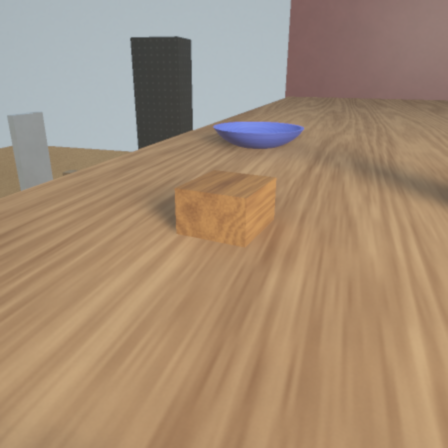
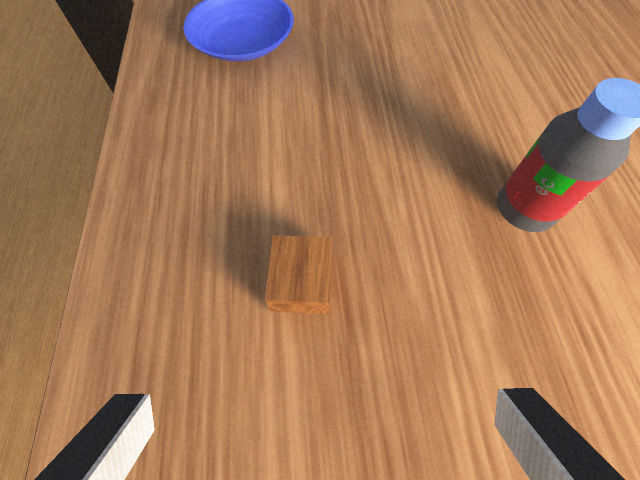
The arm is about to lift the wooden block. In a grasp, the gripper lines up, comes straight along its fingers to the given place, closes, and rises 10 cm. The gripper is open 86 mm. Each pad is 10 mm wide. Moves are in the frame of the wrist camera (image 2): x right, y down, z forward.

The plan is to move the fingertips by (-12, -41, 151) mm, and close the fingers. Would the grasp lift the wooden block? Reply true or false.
true
